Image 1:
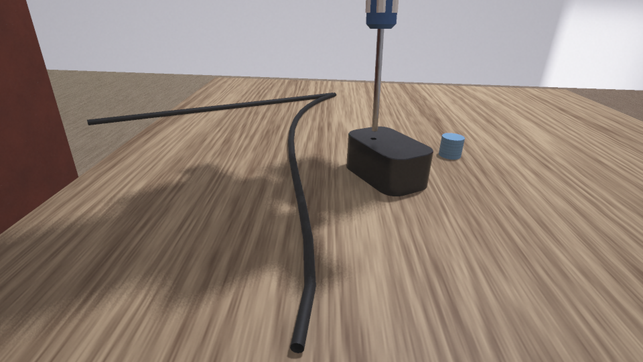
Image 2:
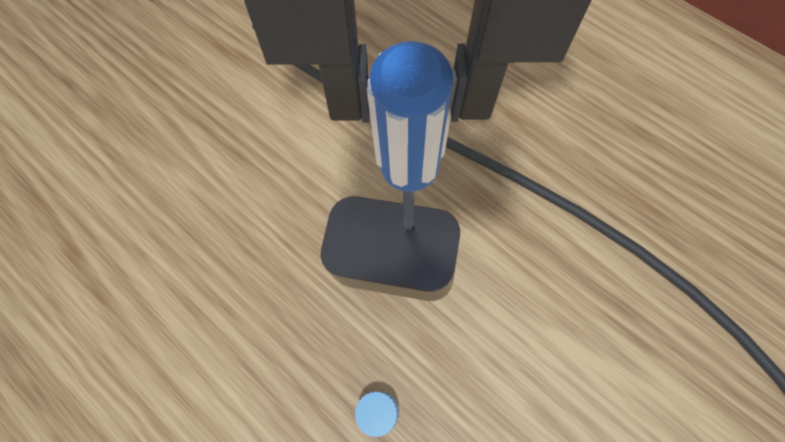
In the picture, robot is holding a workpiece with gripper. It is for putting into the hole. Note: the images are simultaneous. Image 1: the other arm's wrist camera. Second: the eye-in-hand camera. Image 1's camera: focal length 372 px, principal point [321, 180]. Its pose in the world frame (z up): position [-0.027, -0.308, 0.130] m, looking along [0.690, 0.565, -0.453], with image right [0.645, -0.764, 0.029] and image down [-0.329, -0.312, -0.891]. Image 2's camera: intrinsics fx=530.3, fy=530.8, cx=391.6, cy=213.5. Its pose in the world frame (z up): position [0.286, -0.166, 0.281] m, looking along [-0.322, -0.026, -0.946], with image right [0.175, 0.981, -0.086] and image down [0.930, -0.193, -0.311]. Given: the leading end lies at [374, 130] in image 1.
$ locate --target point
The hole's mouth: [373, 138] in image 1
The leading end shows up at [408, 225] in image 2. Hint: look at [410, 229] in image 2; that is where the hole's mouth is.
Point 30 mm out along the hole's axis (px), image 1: [377, 100]
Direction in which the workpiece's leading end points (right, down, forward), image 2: [0.02, 0.30, 0.95]
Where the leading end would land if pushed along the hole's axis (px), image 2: [409, 228]
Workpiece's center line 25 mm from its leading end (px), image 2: [408, 209]
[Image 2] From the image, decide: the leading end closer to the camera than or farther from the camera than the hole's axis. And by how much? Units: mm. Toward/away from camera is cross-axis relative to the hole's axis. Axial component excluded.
0 mm
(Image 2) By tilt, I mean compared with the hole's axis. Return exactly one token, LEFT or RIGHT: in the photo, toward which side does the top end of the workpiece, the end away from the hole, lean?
RIGHT
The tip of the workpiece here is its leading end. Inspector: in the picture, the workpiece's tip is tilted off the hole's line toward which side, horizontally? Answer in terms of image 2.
Left
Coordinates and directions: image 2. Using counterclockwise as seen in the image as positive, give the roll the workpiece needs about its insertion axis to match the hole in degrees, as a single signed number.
-12
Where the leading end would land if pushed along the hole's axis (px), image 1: [374, 139]
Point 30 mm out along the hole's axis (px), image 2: [407, 209]
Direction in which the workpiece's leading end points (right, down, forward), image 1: [0.00, 0.92, 0.40]
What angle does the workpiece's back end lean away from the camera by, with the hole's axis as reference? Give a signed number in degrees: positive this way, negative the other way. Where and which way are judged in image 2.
-1
